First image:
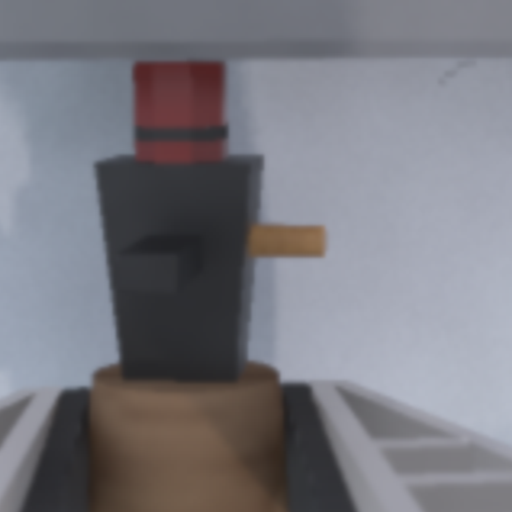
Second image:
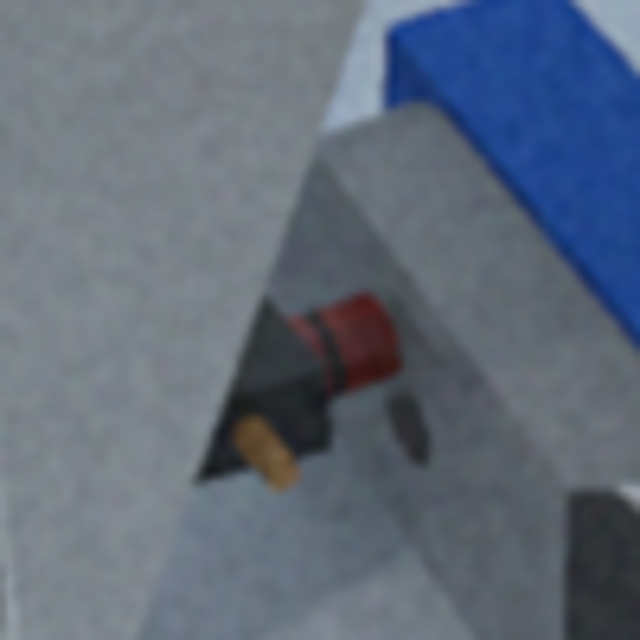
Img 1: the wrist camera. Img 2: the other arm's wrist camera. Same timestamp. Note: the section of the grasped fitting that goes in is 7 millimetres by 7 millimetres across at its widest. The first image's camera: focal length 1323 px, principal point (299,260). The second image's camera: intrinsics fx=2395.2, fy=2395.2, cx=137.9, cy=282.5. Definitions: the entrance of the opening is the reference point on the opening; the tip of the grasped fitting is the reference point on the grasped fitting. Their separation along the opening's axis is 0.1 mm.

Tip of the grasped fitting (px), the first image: (180,61)
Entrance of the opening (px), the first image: (236,59)
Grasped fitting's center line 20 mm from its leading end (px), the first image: (184,312)
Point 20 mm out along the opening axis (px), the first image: (239,297)
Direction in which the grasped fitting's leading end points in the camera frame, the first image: [-0.01, -0.99, -0.15]
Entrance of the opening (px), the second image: (407,421)
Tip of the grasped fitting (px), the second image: (381,335)
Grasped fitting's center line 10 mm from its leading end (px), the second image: (266,375)
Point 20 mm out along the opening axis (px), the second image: (176,506)
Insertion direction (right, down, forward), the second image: [0.91, -0.31, 0.27]
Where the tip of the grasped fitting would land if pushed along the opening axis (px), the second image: (382,334)
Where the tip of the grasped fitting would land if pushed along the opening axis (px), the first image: (180,59)
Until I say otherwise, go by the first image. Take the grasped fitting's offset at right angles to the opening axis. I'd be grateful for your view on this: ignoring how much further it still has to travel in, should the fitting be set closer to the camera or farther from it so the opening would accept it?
farther
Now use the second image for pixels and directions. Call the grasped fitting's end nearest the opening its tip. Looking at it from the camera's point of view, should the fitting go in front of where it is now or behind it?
behind
